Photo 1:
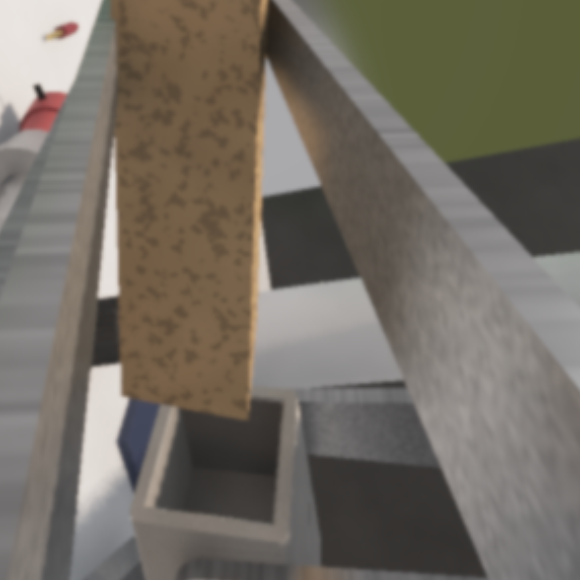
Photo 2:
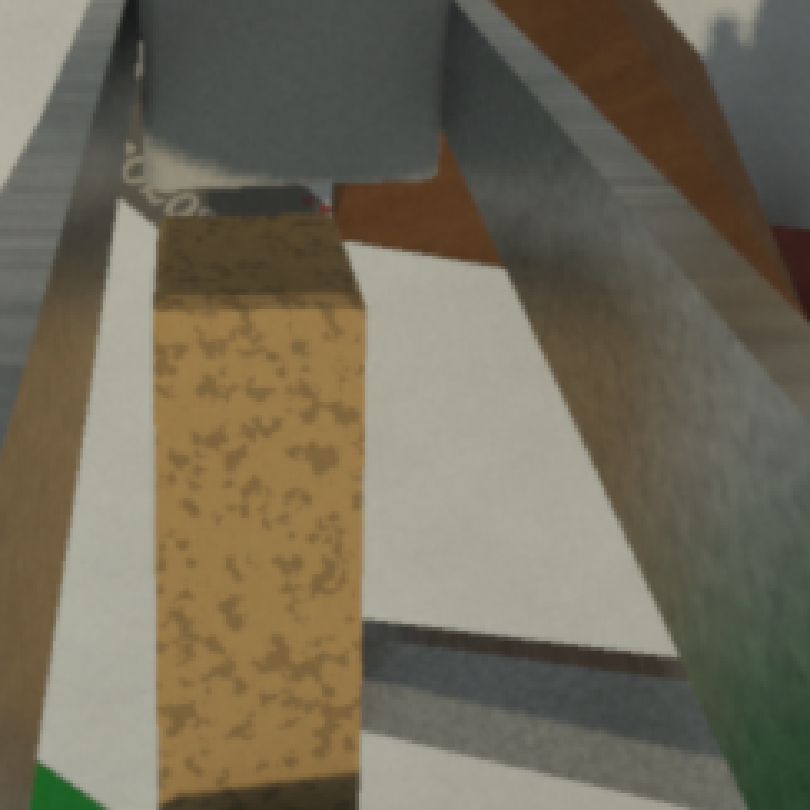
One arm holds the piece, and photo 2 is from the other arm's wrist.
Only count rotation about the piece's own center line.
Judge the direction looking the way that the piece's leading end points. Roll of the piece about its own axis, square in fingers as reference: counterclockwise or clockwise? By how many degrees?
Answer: clockwise, 13.8 deg
